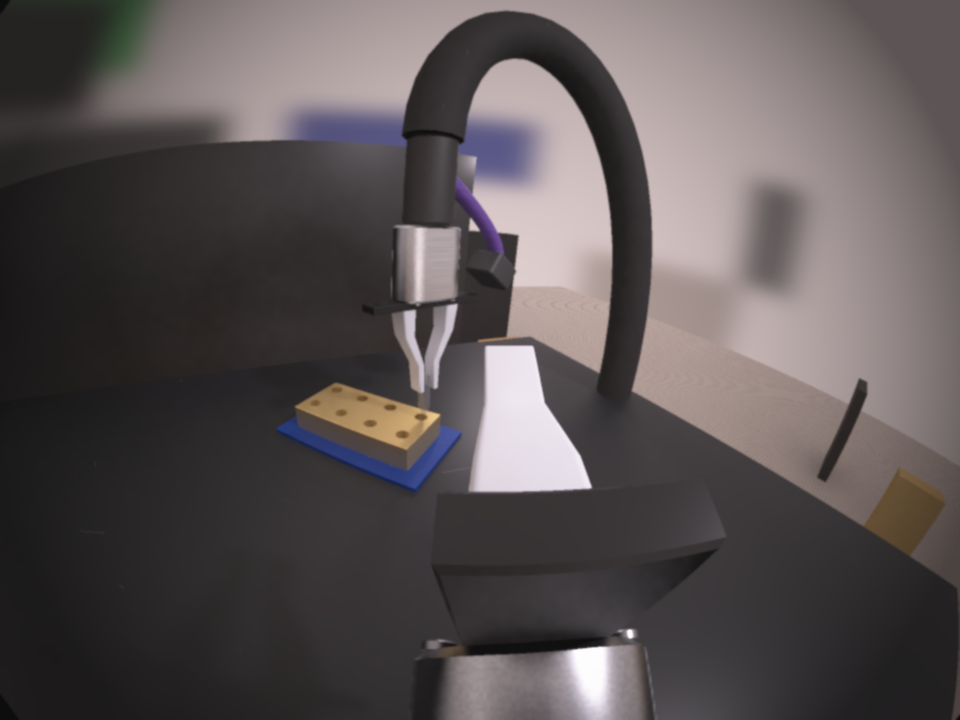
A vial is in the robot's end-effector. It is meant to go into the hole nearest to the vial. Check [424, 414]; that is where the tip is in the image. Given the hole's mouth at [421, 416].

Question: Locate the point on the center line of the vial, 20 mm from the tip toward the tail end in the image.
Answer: [424, 394]
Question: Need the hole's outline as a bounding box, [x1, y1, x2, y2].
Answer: [414, 413, 427, 420]
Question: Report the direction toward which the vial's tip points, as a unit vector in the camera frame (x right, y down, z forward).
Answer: [-0.06, 0.94, 0.32]
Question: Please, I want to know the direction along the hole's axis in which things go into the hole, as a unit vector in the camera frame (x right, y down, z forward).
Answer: [-0.10, 0.93, 0.36]
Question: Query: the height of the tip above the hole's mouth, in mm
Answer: 3.1
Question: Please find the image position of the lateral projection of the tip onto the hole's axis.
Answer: [421, 414]
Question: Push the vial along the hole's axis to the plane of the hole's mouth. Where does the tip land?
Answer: [424, 417]
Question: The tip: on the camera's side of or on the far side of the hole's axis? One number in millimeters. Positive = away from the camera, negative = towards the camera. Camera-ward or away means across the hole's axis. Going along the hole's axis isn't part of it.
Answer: -1.2
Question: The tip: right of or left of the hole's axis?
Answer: Right
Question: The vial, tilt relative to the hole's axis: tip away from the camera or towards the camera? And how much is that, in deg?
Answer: 2° towards
